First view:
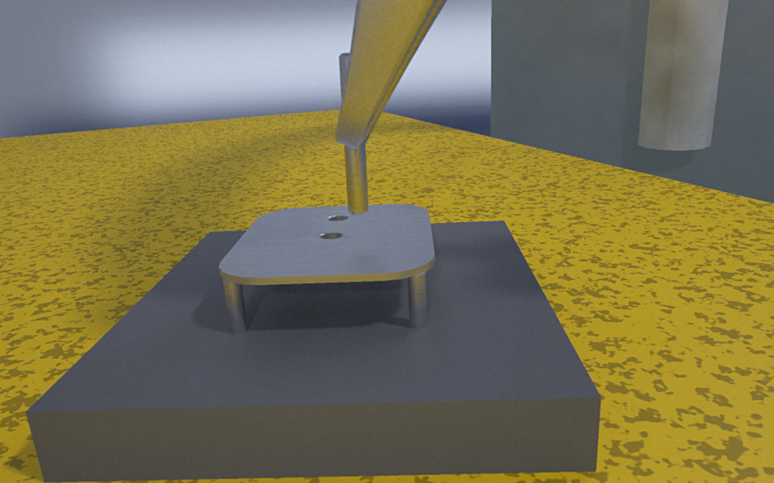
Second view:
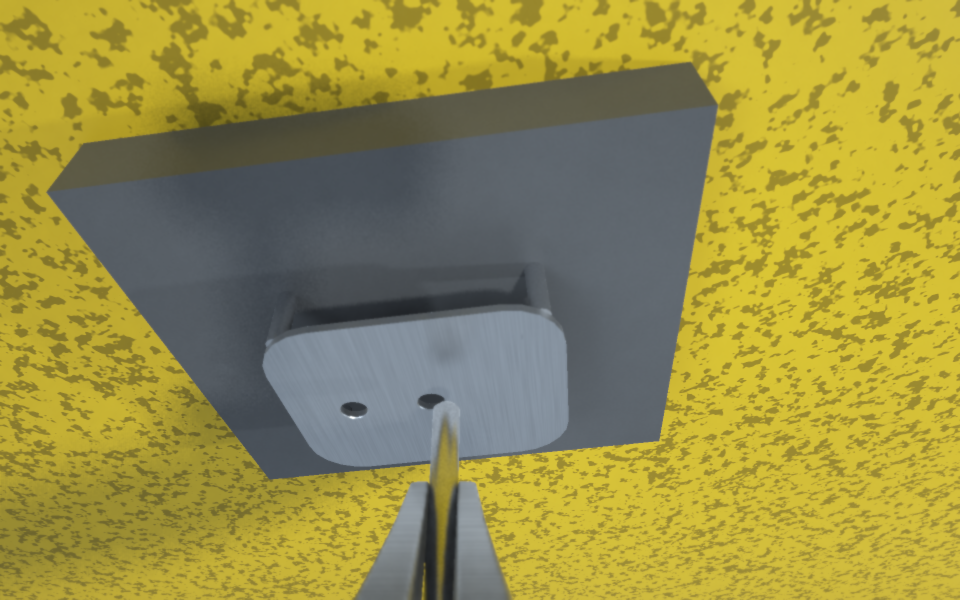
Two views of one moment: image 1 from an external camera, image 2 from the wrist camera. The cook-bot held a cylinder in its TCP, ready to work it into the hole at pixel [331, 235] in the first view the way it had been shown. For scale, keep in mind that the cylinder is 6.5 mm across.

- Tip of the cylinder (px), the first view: [358, 213]
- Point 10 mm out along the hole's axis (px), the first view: [329, 205]
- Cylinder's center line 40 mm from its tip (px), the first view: [351, 81]
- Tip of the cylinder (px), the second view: [446, 406]
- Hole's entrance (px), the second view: [431, 402]
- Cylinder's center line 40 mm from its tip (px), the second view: [440, 574]
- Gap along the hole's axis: 9 mm
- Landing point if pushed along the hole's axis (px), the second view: [446, 378]
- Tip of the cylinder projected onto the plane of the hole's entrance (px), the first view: [360, 239]
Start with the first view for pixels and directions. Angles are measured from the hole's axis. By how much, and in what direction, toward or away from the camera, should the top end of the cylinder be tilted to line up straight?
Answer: 1.8° toward the camera
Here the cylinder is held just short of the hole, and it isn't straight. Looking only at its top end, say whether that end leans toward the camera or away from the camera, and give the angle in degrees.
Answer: Away from the camera, 1.8°
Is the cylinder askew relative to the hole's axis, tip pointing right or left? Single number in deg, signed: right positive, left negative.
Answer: -0.5
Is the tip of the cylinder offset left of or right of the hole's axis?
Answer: Right
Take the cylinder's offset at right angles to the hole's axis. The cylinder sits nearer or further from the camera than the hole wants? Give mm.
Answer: Nearer, 7 mm.
